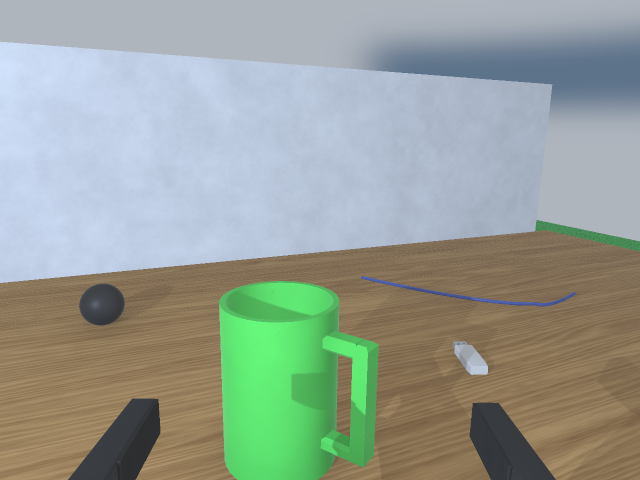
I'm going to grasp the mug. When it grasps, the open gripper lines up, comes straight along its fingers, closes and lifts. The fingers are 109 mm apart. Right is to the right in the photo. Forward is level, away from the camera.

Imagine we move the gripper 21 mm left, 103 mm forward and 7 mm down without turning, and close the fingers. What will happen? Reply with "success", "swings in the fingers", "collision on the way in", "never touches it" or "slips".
success
